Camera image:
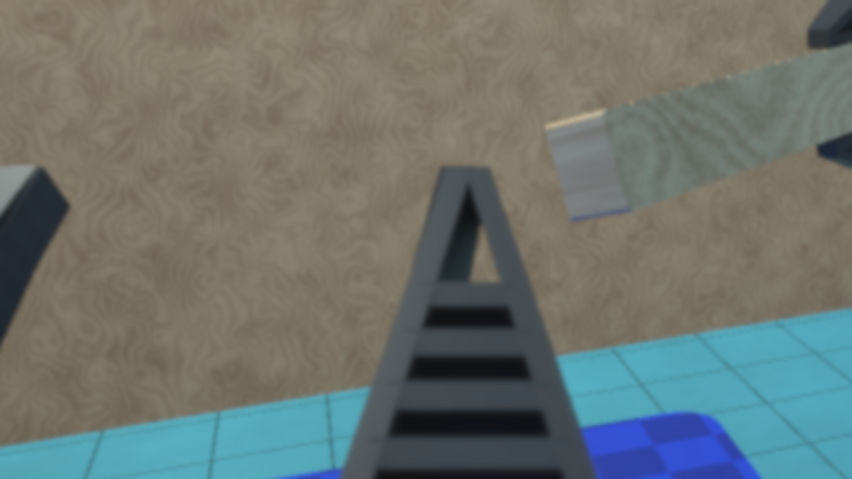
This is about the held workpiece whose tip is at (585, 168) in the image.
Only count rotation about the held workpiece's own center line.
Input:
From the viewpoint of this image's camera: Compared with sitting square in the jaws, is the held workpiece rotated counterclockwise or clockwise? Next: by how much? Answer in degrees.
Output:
13.2° counterclockwise
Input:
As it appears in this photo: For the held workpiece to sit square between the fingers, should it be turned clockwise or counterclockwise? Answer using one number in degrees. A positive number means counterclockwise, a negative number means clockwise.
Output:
-13.2
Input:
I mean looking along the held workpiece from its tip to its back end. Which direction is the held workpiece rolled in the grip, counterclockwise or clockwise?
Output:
counterclockwise
